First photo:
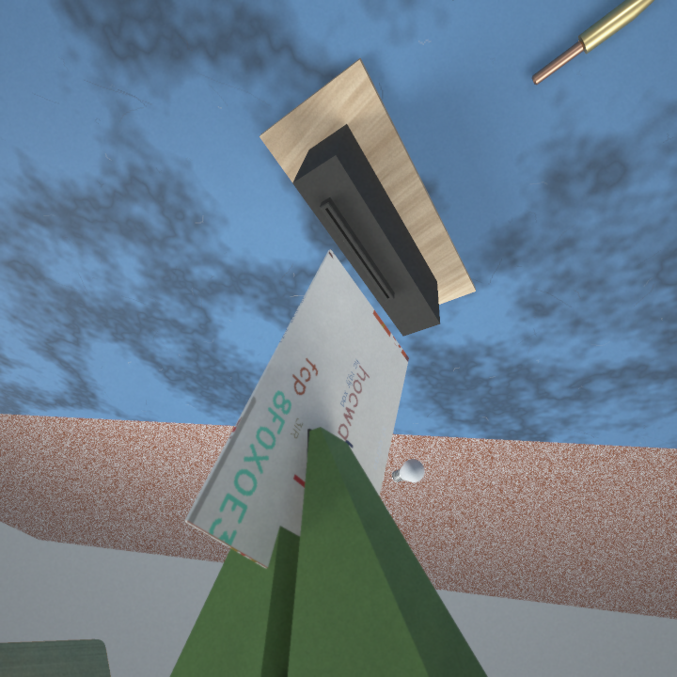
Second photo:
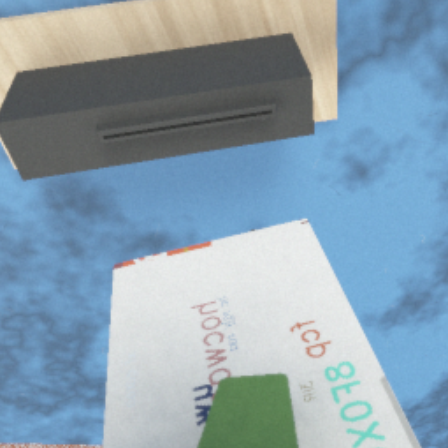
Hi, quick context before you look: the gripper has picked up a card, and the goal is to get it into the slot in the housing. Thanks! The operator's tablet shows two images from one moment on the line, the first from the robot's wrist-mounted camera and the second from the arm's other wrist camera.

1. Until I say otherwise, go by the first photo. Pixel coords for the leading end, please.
[372, 308]

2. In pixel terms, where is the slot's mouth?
[360, 257]

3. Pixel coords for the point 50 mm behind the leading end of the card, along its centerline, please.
[332, 429]

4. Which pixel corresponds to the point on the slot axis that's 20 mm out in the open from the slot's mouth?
[355, 284]

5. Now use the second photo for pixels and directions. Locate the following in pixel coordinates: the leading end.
[212, 241]

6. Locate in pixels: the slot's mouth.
[188, 124]

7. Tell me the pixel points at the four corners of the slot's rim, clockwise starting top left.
[105, 135], [268, 110], [269, 113], [107, 139]

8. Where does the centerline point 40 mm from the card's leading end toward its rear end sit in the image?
[233, 344]

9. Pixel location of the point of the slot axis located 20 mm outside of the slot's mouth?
[191, 159]

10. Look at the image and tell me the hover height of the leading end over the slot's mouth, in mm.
44 mm

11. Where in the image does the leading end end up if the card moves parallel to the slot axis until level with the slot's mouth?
[203, 154]

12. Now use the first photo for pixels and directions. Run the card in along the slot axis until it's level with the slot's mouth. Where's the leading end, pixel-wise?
[380, 241]

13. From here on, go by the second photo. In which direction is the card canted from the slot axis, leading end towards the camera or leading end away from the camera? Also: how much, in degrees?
Away, 8.0°

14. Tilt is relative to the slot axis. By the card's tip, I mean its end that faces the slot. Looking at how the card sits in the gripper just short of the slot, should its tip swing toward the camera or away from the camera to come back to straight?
Its tip should swing 8.0° toward the camera.

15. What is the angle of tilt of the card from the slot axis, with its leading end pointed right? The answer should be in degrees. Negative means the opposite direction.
-3.1

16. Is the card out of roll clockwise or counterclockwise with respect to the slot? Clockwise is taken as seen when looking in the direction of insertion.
Counterclockwise

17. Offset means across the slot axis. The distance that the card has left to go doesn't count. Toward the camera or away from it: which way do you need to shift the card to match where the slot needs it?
Toward

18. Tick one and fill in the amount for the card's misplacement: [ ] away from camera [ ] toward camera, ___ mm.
Away from camera, 11 mm

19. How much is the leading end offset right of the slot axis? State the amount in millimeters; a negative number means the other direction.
4

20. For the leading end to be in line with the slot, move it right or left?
Left

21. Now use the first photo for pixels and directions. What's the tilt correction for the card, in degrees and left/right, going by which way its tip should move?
8.5° left

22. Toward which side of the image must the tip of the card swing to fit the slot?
Left
